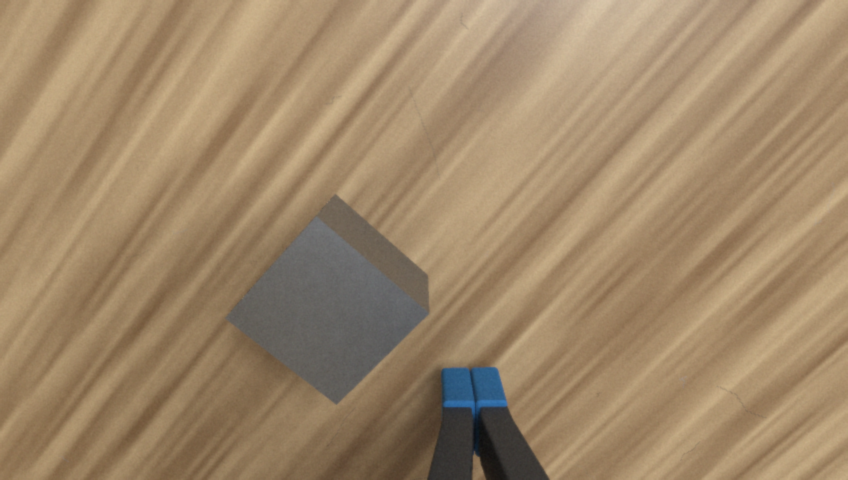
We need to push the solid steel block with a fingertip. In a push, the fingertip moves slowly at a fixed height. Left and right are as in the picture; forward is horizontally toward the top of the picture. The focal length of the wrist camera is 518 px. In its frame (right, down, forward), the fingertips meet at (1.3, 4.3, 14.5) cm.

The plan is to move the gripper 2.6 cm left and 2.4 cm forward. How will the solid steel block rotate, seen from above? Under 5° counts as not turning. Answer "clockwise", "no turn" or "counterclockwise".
no turn

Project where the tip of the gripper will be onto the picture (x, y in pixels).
(375, 313)
